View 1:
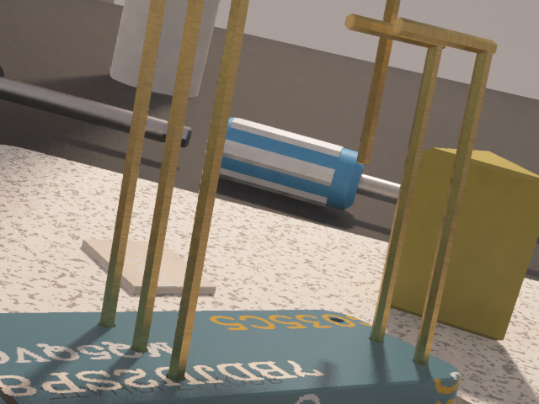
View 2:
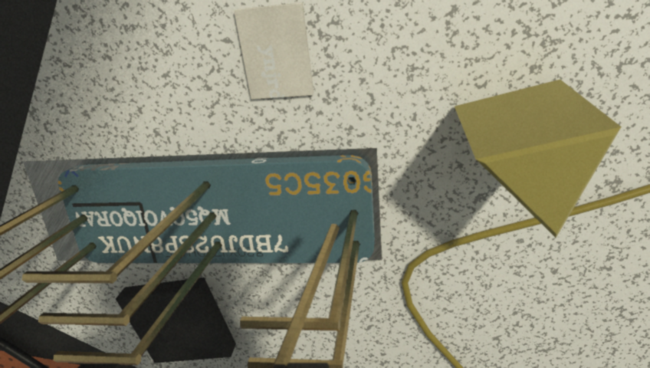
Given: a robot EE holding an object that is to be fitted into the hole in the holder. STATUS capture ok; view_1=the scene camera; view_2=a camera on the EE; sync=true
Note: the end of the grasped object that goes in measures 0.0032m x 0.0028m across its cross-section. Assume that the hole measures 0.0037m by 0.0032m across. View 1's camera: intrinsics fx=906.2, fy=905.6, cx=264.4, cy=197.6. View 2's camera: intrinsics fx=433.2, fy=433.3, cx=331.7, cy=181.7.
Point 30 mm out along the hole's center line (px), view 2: (343, 214)
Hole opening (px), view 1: (337, 320)
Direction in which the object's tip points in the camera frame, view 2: [0.22, -0.46, 0.86]
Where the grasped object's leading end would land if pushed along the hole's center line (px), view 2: (346, 183)
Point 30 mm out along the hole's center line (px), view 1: (361, 196)

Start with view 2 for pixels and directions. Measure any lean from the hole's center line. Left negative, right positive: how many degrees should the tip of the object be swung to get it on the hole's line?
-4°
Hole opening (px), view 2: (351, 181)
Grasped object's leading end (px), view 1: (362, 163)
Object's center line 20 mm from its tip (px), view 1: (379, 77)
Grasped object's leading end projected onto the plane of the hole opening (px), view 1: (332, 321)

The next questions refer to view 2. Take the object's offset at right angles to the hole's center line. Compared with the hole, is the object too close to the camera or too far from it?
Too far
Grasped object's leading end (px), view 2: (334, 227)

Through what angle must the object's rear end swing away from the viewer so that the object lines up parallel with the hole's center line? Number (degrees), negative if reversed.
-8

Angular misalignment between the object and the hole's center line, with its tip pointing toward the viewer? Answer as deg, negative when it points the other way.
+8
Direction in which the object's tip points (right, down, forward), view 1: [-0.15, 0.95, 0.28]

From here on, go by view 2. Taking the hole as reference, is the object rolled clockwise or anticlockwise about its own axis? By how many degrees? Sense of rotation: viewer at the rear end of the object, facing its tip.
Hard to tell from this view: probably between 30° clockwise and 1° anticlockwise. I'd look again from closer, or from another side.
